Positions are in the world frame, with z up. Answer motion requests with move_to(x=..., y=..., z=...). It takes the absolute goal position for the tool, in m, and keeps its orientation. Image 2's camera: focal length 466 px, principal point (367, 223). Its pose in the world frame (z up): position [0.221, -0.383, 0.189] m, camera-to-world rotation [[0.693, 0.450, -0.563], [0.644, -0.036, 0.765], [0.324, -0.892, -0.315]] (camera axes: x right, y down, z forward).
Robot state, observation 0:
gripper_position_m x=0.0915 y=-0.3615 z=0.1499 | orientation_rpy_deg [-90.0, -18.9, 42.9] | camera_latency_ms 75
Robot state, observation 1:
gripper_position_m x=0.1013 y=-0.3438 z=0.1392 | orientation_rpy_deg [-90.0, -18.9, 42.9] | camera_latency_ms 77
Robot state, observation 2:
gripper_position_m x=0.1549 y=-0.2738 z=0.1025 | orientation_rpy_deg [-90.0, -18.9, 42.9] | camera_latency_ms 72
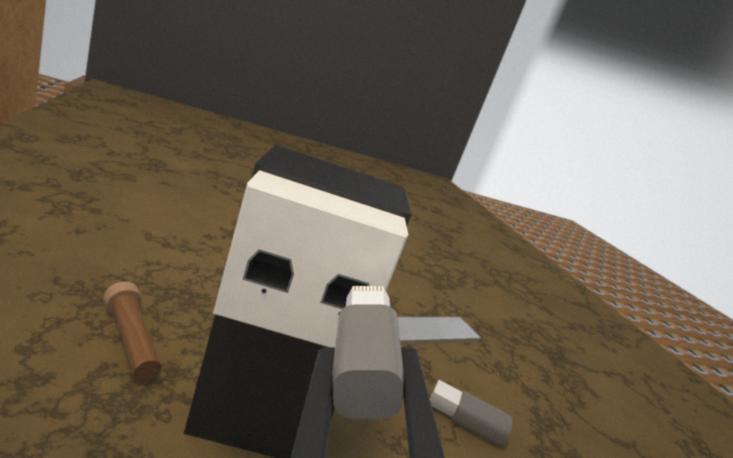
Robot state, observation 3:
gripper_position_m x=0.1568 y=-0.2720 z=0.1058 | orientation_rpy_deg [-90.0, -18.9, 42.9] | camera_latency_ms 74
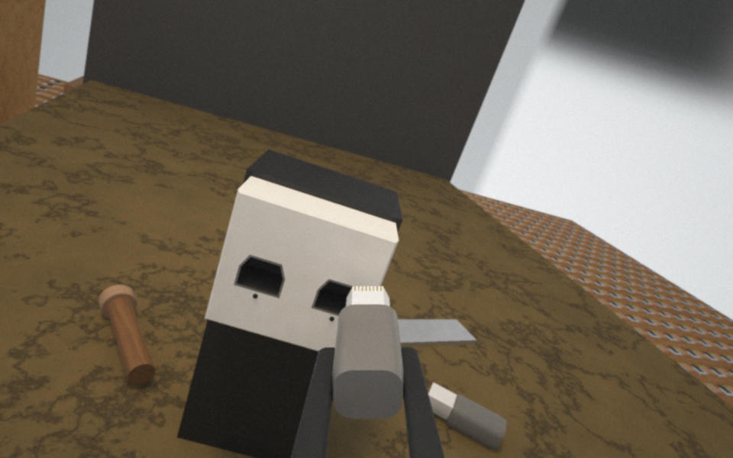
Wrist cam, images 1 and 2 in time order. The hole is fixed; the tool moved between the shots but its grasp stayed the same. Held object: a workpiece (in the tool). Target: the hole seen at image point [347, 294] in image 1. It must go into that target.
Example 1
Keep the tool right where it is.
move_to(x=0.1568, y=-0.2720, z=0.1058)

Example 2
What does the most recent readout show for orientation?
[-90.0, -18.9, 42.9]
